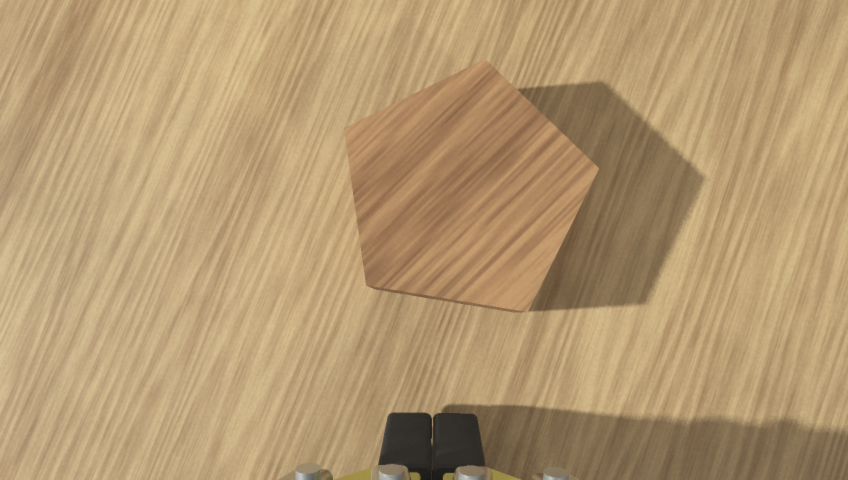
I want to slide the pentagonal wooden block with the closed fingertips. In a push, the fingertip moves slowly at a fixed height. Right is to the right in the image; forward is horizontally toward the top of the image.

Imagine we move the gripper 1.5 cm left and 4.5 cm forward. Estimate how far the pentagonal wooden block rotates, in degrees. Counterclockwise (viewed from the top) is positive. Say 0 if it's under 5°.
-25
